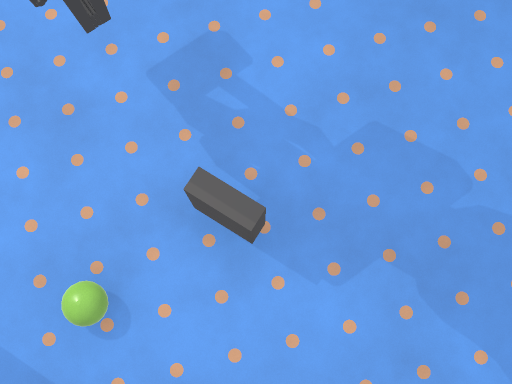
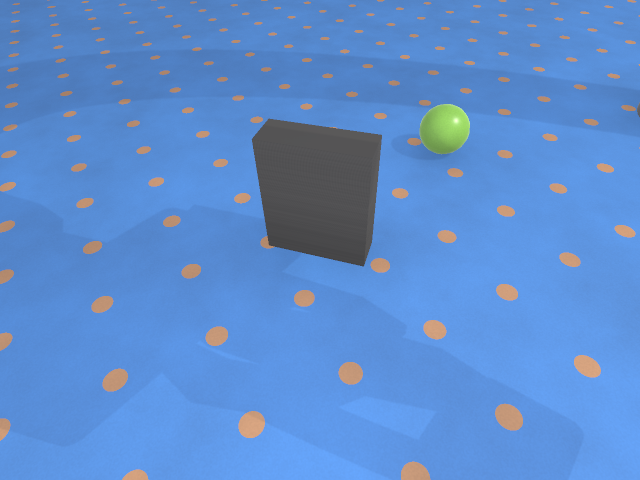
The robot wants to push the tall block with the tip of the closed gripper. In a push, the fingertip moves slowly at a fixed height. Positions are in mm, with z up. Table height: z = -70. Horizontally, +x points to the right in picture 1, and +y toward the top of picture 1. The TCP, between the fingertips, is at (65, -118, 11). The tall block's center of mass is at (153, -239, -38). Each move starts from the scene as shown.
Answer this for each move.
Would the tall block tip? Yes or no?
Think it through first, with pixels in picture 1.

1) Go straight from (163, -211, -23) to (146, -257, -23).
Center of mass: (227, 207)
Path: (241, 164) to (215, 230)
The push is 47 mm up, and the edge of the base is 10 mm past the center of mass.
Tipping takes table friction over about 0.2, and most tables have more.
Answer: Yes

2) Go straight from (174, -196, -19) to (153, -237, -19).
Center of mass: (227, 207)
Path: (257, 141) to (225, 200)
The push is 51 mm up, and the edge of the base is 9 mm past the center of mass.
Tipping takes table friction over about 0.2, and most tables have more.
Answer: Yes

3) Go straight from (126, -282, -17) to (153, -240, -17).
Center of mass: (227, 207)
Path: (182, 268) to (224, 203)
The push is 53 mm up, and the edge of the base is 9 mm past the center of mass.
Tipping takes table friction over about 0.2, and most tables have more.
Answer: Yes
